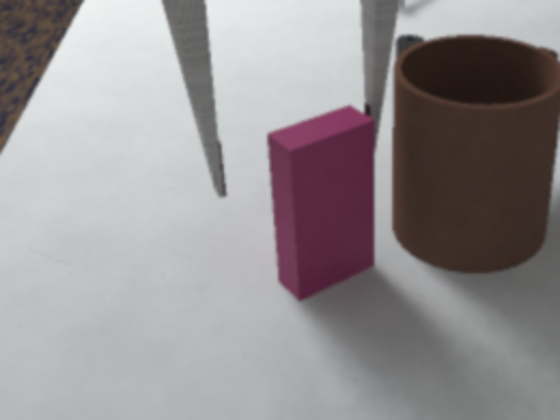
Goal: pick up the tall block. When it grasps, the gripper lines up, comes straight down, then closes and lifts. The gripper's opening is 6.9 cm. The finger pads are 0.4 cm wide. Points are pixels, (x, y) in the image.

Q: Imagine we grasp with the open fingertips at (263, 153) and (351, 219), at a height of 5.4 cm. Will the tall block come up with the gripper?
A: Yes.
